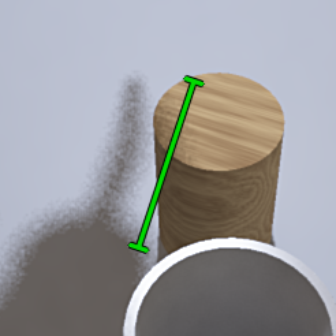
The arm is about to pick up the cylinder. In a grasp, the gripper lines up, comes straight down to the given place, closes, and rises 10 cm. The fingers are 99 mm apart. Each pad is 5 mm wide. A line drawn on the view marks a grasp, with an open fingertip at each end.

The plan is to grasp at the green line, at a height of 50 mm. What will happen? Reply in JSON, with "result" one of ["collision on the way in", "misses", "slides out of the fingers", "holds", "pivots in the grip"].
{"result": "slides out of the fingers"}
